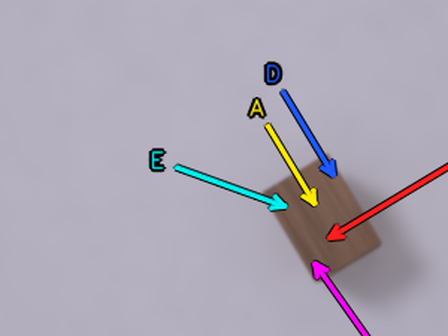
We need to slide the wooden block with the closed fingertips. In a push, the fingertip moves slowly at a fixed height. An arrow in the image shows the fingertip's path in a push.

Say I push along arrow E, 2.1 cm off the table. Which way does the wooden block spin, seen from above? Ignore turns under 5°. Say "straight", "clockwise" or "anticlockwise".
straight
